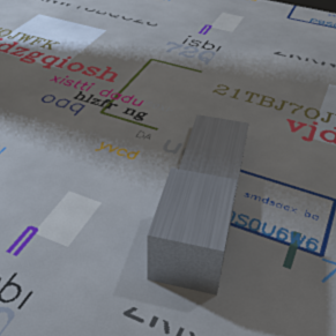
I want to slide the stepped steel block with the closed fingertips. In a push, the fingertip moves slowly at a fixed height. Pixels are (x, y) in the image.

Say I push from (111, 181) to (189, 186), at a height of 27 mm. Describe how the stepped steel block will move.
It slides along with almost no turn.
